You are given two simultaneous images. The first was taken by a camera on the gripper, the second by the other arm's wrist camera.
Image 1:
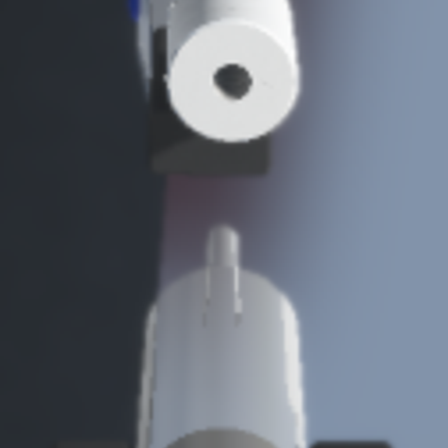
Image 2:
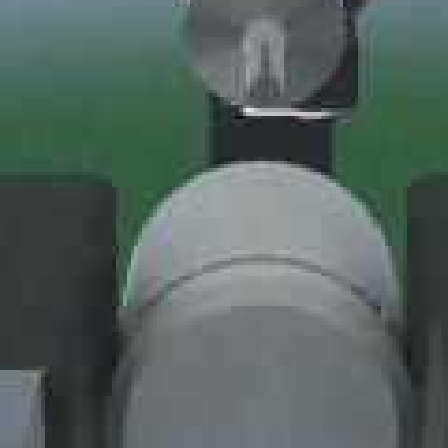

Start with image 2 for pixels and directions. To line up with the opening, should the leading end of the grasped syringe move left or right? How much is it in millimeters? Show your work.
Tip at (265, 91), opening at (261, 288)
Gap along the axis ≈ 43.8 mm
Pushed straight in, it lands at (266, 260)
Its miss has a component of 5.0 px right
Scale that way ≈ 16.17 px/mm
Offset = 5.0 / 16.17 = 0.3 mm
So: left, 0.3 mm
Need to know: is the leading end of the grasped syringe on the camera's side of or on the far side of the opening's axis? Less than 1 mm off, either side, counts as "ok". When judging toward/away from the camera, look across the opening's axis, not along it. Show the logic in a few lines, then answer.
Image 2: tip at (265, 91), opening at (261, 288)
Image 1: tip at (222, 237), opening at (232, 82)
Let g be the gap along the axis, d the offset away from image 2's camera, and s the offset to the right in image 2
s ≈ 0.3 mm
In image 2 it looks 15.6 mm out along the axis: 0.32 g - 0.95 d = 15.6
In image 1 it looks 16.2 mm out along the axis: 0.37 g + 0.08 d + 0.93 s = 16.2
Solving: g = 43.4 mm, d = -1.8 mm
So: camera's side
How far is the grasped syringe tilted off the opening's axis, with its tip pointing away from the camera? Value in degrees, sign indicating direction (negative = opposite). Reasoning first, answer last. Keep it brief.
Tip at (265, 91)
30 mm back along its center line: (264, 9)
If it were straight, that would be at (264, 14)
The difference has a component of 4.8 px towards the camera
At about 10.62 px/mm, that's 4.8 / 10.62 = 0.5 mm
Its back end leans asin(0.5 / 30) = 1° that way, so its tip points away from the camera
So: 1
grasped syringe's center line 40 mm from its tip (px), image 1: (221, 437)
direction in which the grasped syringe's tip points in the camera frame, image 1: [-0.03, -0.37, 0.93]
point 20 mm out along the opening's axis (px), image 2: (261, 197)
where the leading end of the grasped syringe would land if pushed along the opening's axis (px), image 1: (217, 84)
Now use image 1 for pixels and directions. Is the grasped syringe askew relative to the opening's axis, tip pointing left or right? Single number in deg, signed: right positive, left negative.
1
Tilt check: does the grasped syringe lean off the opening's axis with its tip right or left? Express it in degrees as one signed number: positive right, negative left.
1
